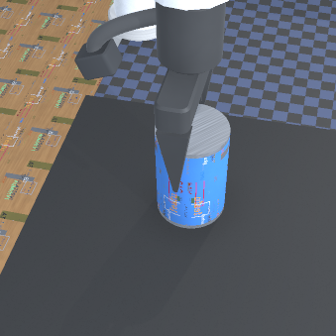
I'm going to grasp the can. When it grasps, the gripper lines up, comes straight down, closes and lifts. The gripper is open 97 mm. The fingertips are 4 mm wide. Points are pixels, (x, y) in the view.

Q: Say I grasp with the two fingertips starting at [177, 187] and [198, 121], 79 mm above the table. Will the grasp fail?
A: No
